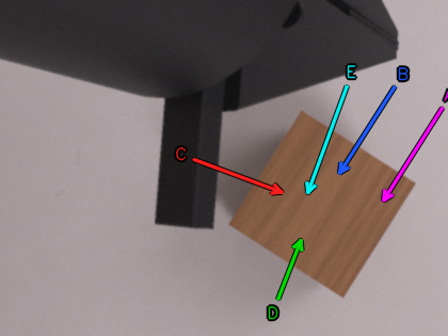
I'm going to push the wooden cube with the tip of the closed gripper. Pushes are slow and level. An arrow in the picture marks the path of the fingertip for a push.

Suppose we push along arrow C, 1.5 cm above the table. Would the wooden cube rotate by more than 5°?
No.
